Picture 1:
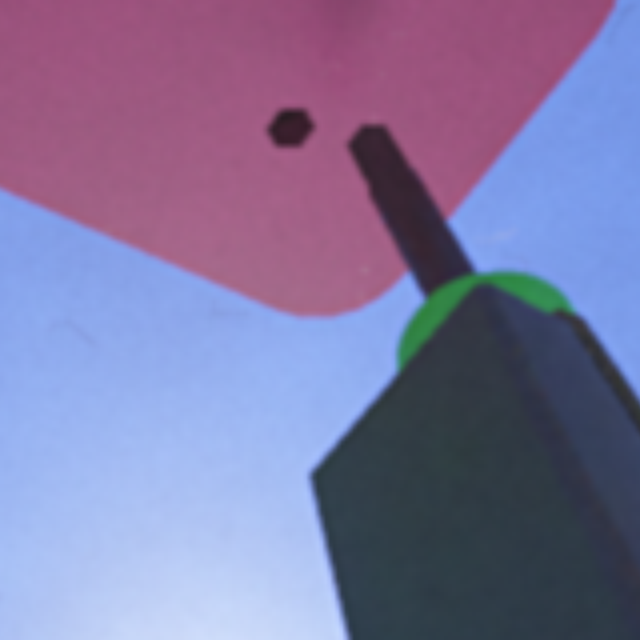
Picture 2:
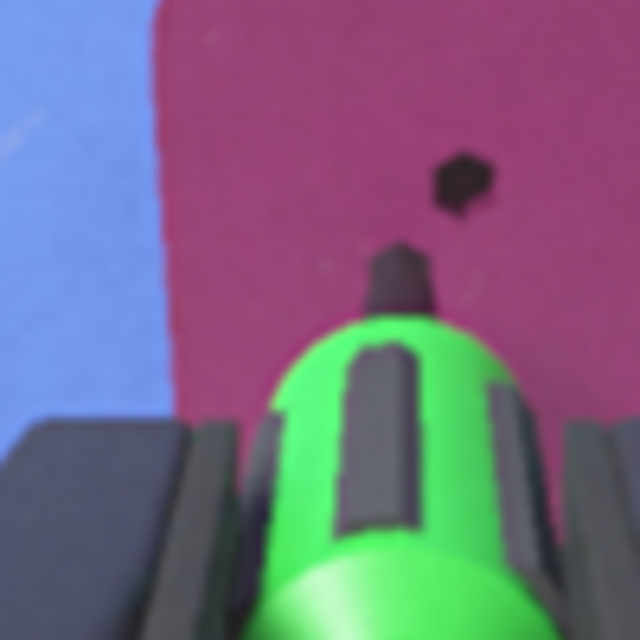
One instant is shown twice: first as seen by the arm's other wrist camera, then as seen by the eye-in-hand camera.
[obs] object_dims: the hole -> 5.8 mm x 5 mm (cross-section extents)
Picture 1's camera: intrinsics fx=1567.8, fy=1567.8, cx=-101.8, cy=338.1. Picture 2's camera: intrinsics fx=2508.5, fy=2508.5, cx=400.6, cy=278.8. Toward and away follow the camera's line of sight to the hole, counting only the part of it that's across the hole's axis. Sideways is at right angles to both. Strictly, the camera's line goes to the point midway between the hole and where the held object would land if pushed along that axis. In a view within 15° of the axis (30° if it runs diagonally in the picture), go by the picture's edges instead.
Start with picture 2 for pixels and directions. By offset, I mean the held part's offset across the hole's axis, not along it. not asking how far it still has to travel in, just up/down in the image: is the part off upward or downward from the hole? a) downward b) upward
a

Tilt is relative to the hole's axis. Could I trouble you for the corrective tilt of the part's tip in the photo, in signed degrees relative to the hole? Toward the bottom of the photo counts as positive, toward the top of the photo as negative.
+2°

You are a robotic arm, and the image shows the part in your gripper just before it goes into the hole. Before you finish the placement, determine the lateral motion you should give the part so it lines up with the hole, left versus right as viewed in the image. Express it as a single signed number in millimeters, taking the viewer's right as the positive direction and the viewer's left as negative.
+5 mm

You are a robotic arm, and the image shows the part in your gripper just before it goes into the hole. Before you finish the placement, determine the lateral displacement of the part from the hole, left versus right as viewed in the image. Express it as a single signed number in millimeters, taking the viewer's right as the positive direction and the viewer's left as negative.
-5 mm
